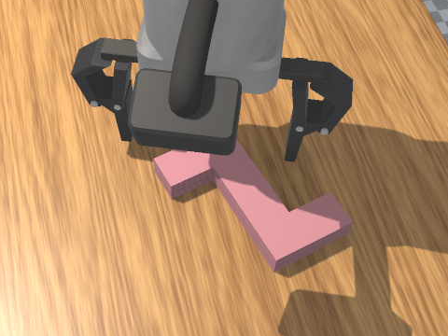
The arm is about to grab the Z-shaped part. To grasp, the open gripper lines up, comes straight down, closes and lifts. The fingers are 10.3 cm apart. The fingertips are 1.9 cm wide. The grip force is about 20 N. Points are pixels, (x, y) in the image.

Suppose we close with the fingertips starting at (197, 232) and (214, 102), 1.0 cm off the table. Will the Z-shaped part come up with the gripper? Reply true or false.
true
